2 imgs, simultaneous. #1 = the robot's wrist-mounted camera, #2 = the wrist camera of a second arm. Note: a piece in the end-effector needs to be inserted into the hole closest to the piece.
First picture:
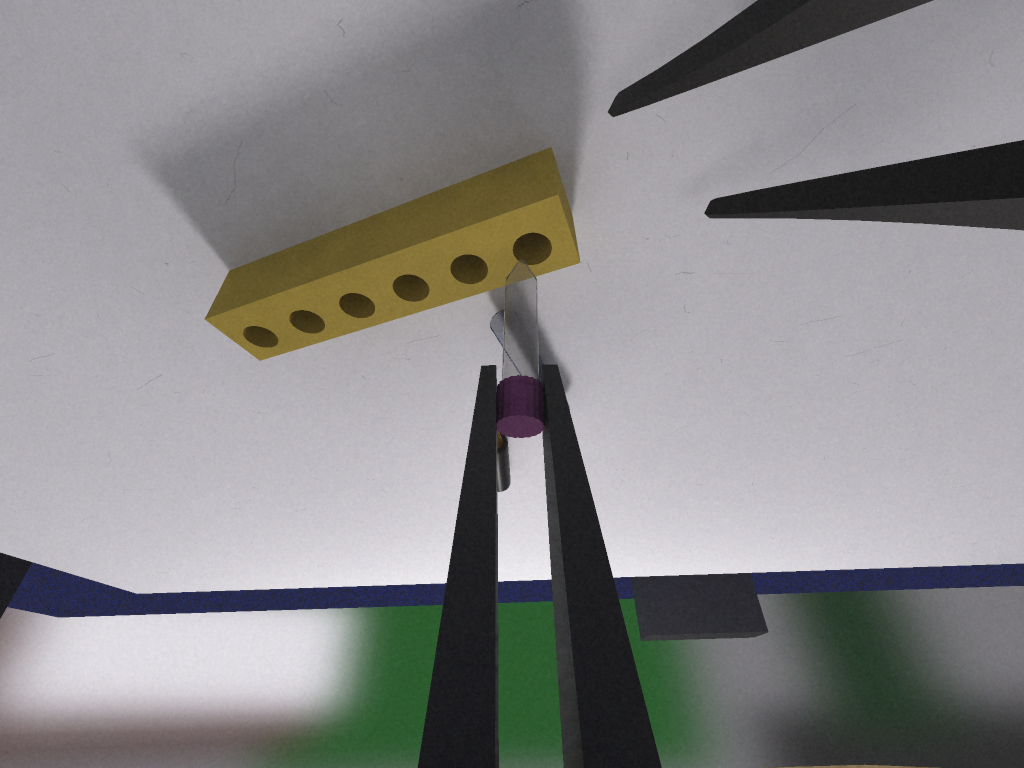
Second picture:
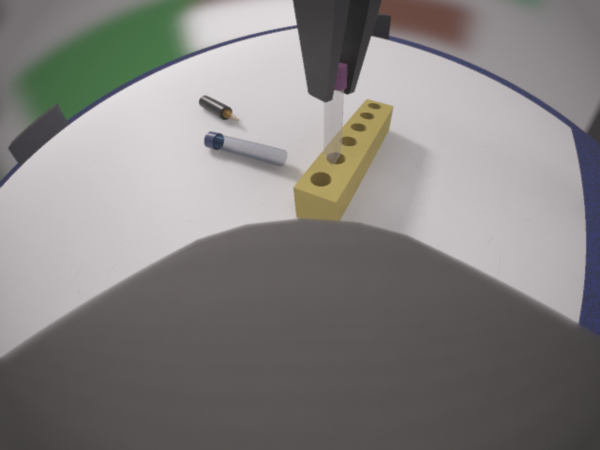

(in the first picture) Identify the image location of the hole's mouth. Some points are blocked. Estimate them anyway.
(532, 249)

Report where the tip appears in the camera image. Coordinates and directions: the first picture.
(521, 262)

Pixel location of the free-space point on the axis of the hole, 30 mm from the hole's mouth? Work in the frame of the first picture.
(536, 307)

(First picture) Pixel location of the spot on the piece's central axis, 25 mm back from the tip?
(520, 318)

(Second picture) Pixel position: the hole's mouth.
(320, 179)

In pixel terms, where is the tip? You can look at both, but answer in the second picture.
(331, 164)

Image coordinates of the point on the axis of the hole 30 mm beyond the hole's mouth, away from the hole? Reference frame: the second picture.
(321, 141)

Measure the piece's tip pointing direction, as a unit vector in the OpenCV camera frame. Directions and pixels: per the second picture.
[0.03, 0.64, 0.77]

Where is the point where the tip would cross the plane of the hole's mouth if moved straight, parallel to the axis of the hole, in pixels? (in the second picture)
(331, 179)

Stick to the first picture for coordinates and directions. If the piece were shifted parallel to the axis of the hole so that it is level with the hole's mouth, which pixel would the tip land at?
(520, 237)

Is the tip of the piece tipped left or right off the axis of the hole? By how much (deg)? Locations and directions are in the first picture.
2° right

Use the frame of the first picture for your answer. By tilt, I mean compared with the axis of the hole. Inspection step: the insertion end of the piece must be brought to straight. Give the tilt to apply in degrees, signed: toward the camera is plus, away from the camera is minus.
-3°

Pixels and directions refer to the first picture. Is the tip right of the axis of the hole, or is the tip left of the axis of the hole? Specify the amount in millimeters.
4.1 mm left

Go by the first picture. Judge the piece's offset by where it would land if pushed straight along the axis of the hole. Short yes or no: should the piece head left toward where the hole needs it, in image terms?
No

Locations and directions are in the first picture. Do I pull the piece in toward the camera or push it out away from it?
Push it out away from the camera, 5.5 mm.

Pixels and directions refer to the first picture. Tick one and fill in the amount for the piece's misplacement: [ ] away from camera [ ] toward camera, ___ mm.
Toward camera, 5.5 mm
